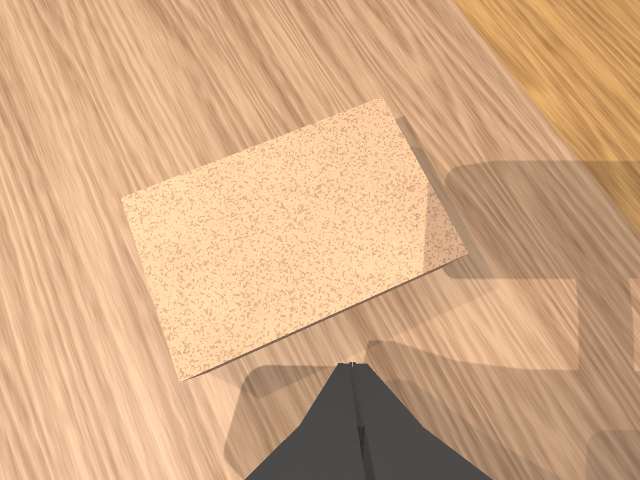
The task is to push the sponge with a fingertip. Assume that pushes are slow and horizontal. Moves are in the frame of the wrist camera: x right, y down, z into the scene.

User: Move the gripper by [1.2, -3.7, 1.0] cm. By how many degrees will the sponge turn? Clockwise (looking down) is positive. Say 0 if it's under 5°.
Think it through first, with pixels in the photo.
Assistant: The push goes from [351, 378] to [384, 256].
In the photo, it goes mostly up.
The center of mass is at [294, 235]. Projected to the push's height, it's at [292, 230].
The push's line passes right of the center of mass.
Pushing up, right of the center of mass, turns it counterclockwise.
Answer: -17

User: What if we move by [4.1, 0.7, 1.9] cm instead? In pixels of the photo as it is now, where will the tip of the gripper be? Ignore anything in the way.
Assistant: [460, 375]

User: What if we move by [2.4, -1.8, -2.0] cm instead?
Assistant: [450, 337]

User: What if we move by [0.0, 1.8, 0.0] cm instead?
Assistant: [351, 437]

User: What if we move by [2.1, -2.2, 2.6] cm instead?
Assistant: [399, 294]

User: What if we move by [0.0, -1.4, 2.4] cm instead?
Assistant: [346, 316]
